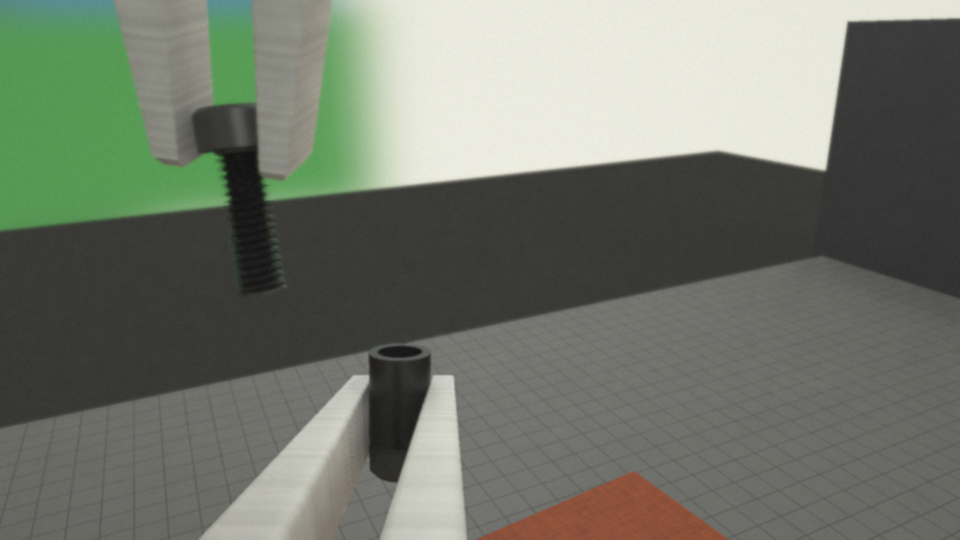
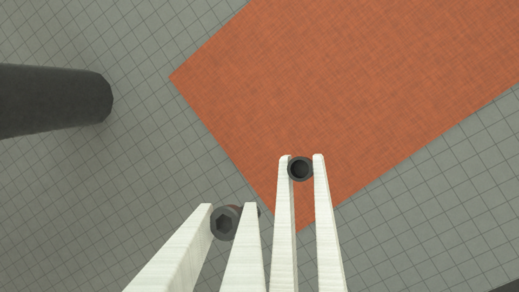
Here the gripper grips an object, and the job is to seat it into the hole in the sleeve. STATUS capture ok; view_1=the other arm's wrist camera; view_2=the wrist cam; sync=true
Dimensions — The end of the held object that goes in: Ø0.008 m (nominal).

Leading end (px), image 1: (262, 292)
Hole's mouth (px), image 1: (400, 351)
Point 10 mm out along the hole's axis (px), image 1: (400, 299)
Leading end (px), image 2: (252, 213)
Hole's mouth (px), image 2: (299, 169)
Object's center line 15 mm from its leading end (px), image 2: (239, 218)
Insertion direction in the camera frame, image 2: [0.20, 0.04, 0.98]
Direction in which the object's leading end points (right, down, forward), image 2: [0.32, 0.04, 0.95]
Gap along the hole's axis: 14.2 mm
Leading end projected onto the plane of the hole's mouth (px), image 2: (259, 208)
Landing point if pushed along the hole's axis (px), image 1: (264, 377)
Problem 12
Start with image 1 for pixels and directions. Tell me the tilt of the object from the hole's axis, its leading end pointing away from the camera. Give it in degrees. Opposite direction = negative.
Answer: -2
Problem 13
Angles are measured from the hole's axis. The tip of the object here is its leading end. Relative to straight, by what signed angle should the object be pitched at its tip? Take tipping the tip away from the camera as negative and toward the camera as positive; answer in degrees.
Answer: -2°
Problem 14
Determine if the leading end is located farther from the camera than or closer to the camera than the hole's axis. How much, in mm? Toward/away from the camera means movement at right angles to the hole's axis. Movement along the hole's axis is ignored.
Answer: 12.0 mm closer
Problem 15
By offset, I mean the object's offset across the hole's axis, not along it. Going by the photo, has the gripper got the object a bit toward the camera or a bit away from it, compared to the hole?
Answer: A bit toward the camera, 12.0 mm.
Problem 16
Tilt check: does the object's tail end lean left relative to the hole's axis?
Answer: Yes
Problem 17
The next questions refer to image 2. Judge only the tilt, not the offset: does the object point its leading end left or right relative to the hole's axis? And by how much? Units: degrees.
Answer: 7 degrees right
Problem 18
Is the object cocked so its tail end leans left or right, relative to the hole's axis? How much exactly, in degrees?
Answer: 7 degrees left
